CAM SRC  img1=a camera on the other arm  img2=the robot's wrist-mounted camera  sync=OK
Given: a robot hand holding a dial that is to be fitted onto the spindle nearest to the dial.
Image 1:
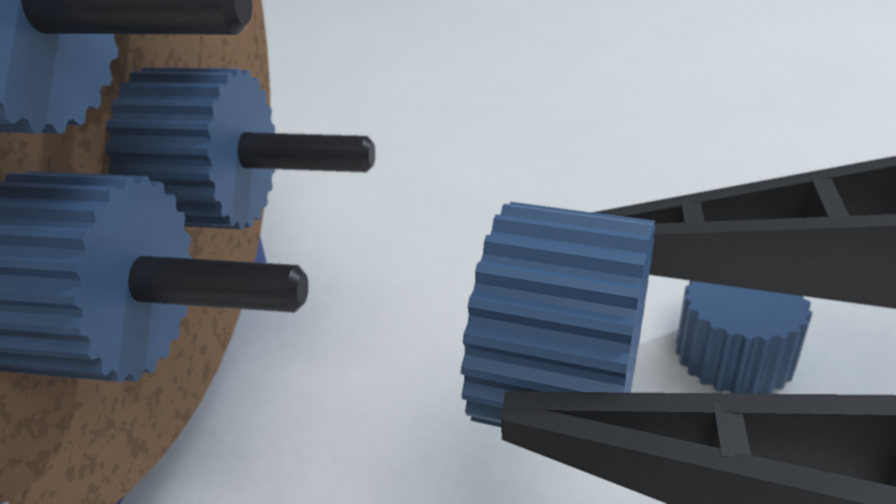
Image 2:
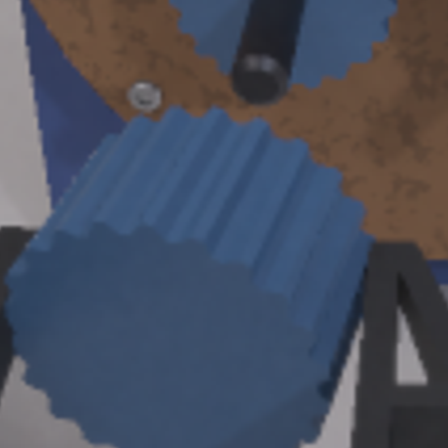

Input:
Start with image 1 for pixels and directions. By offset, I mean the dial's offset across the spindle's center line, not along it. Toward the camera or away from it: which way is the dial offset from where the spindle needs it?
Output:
Away

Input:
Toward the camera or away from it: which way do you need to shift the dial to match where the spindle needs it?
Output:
Toward

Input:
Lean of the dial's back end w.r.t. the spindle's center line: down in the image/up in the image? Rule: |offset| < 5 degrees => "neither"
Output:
Down

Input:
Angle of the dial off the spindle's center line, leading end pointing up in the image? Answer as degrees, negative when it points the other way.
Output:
6

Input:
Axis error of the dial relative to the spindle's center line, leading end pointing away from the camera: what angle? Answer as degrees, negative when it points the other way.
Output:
7

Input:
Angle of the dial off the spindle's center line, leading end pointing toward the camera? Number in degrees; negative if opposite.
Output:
-7

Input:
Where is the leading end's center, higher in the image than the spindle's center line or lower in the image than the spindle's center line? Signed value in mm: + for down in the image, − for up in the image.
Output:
1.5

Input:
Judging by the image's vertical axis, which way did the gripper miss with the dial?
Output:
Down

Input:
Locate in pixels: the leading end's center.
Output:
[494, 310]

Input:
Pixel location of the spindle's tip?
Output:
[303, 289]

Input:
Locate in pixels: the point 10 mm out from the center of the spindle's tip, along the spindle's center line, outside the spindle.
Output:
[362, 293]

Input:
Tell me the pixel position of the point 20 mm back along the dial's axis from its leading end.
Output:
[624, 333]

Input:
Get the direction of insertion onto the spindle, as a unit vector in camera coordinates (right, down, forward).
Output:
[-0.99, -0.05, 0.16]

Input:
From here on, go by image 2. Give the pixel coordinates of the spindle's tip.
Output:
[257, 86]

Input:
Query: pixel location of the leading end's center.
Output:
[224, 237]

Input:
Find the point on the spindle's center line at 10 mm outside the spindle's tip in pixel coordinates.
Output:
[248, 125]

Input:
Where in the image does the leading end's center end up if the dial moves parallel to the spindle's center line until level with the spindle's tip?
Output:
[257, 97]

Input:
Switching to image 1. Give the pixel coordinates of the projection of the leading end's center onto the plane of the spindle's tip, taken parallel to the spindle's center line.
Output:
[304, 298]
